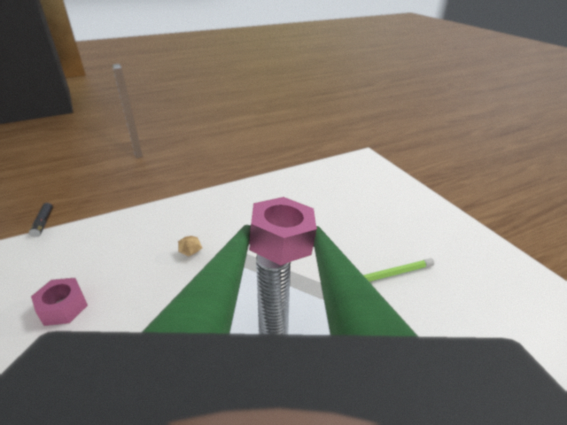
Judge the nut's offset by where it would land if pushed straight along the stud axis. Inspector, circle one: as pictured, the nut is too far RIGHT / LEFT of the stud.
Right
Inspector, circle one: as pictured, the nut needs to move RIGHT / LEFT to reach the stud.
Left
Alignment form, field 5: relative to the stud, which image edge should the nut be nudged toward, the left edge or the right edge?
Left edge
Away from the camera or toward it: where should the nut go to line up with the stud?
Away from it
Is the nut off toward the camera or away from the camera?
toward the camera
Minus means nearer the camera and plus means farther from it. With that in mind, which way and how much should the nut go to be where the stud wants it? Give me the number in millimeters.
+1.6 mm
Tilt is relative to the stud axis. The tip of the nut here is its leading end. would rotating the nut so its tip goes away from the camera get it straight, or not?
yes
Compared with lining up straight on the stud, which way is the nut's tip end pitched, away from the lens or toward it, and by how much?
Toward the lens, 4°
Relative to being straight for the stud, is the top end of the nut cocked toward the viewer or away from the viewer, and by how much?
Away from the viewer, 4°
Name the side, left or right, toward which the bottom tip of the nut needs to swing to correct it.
right
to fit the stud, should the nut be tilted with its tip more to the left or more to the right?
right
